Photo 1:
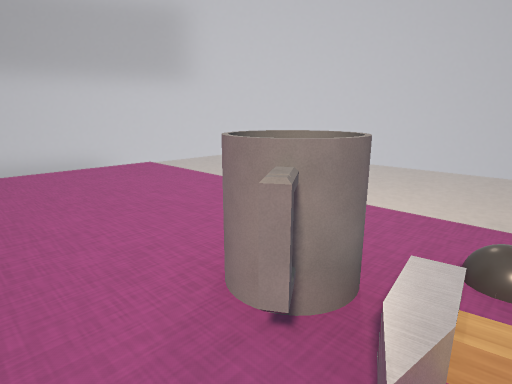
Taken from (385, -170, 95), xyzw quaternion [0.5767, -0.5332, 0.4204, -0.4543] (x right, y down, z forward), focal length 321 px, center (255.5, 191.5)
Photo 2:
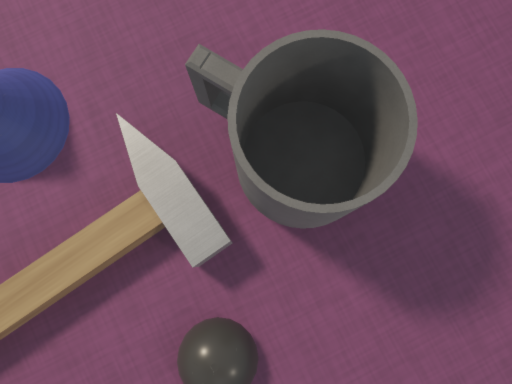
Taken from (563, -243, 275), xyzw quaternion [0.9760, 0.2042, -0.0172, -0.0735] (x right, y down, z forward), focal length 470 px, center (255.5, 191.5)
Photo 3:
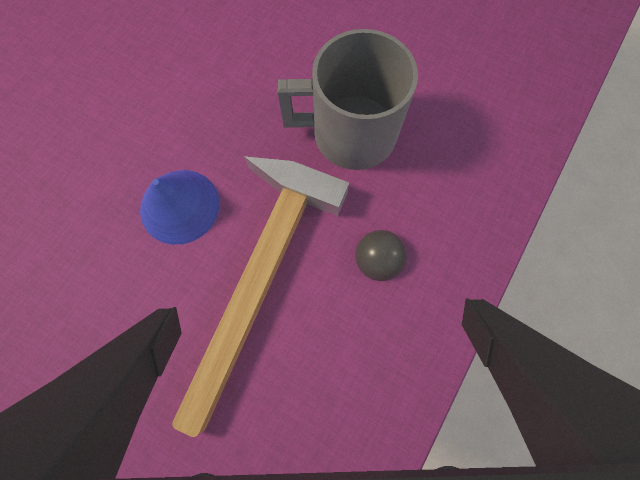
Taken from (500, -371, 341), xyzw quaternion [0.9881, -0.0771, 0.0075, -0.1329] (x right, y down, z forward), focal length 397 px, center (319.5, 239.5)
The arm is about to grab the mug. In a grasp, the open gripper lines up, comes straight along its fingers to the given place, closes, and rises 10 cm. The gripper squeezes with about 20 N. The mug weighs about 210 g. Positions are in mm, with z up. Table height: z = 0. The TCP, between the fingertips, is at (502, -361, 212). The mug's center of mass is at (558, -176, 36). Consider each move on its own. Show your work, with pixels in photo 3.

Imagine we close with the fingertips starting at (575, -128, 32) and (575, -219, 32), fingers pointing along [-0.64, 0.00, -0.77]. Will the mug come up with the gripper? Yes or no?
Open fingertips: (361, 64) and (380, 153)
Their height above the table: 32 mm
Way in: clear.
The fingers overlap it by 50 mm from their tips.
Width at the pads: 76 mm
Once gripped, the pads press on it about 10° from head-on.
Weight: about 210 g
Center of mass: (352, 110)
The pads can hold that.
Answer: Yes

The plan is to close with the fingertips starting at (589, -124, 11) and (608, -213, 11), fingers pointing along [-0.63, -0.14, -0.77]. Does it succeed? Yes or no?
Open fingertips: (372, 73) and (412, 152)
Their height above the table: 11 mm
Way in: clear.
The fingers overlap it by 11 mm from their tips.
They meet a corner or a slope.
That's too steep for friction to hold.
Answer: No

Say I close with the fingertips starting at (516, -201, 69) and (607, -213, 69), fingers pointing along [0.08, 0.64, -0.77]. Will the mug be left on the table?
Open fingertips: (308, 121) and (426, 117)
Their height above the table: 69 mm
Way in: clear.
The fingers overlap it by 18 mm from their tips.
They meet a corner or a slope.
That's too steep for friction to hold.
Answer: Yes.

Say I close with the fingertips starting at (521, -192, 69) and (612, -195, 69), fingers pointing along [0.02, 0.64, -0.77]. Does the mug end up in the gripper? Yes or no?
Open fingertips: (313, 109) and (428, 97)
Their height above the table: 69 mm
Way in: clear.
The fingers overlap it by 26 mm from their tips.
Width at the pads: 73 mm
Once gripped, the pads press on it about 20° from head-on.
Weight: about 210 g
Center of mass: (352, 110)
The pads can hold that.
Answer: Yes

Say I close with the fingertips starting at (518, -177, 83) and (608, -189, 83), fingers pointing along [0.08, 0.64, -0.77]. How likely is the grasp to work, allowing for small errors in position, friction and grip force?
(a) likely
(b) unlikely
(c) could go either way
Open fingertips: (304, 82) and (425, 78)
Their height above the table: 83 mm
Way in: clear.
The fingers overlap it by 7 mm from their tips.
Width at the pads: 77 mm
Once gripped, the pads press on it about 15° from head-on.
Weight: about 210 g
Center of mass: (352, 110)
The pads can hold that.
Answer: a

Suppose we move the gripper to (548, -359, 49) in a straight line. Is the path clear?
Path of the gripper's tip: (321, 315) to (384, 321)
Height above the table: 212 mm to 49 mm
Nothing is in the way.
Answer: Yes.
